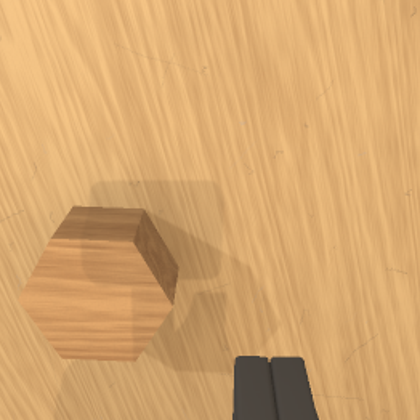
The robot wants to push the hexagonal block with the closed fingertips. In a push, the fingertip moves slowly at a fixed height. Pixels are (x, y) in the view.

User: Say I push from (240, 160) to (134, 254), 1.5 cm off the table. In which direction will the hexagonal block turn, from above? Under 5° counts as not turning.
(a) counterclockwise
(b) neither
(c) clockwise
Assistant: b
